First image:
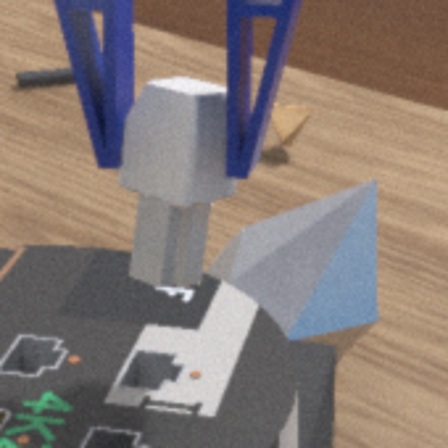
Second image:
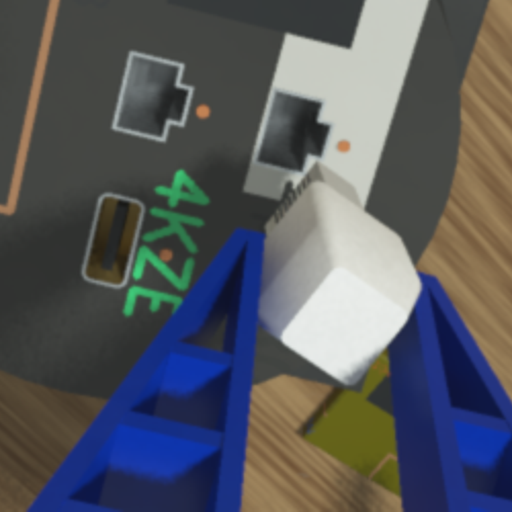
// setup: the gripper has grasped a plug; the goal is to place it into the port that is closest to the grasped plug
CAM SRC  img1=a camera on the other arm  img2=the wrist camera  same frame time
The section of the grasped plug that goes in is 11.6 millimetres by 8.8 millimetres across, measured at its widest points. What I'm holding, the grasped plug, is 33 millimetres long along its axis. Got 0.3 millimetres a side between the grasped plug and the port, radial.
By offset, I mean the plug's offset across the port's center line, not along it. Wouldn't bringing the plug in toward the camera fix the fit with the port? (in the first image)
No
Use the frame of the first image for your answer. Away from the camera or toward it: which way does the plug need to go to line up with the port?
away
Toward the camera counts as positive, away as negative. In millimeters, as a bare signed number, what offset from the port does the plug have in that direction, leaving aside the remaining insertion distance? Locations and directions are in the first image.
1
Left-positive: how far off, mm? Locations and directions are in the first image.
-4 mm
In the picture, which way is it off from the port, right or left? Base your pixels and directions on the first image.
right
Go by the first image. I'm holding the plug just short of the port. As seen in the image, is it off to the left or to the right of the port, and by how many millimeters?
To the right, 4 mm
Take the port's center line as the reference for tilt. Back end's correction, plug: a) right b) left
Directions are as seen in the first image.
b
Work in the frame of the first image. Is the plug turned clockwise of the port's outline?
Yes.
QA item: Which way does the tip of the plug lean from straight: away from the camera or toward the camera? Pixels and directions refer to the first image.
The tip leans 7.0° toward the camera.
